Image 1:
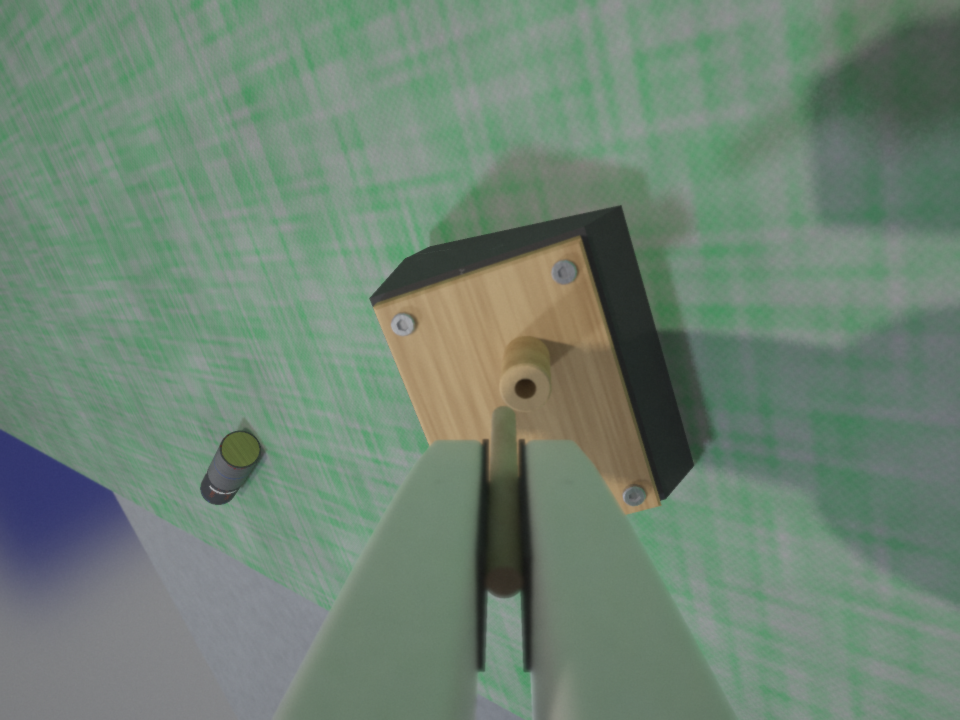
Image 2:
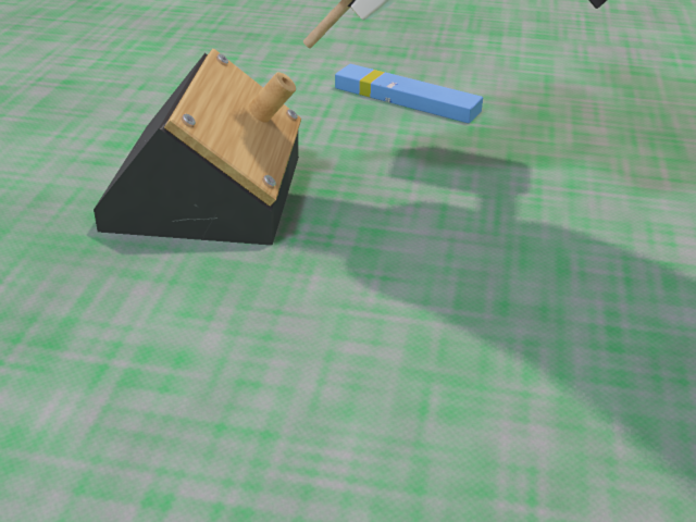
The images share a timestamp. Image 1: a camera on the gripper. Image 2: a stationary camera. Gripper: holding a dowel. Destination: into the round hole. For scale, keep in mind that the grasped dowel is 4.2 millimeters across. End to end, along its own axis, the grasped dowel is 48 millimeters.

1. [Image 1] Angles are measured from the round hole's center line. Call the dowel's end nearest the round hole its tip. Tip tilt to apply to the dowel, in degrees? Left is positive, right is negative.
-2.2°

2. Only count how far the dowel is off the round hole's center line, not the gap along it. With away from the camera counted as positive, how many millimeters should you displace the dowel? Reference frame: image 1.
1.1 mm

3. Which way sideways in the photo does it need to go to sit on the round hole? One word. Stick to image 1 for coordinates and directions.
right
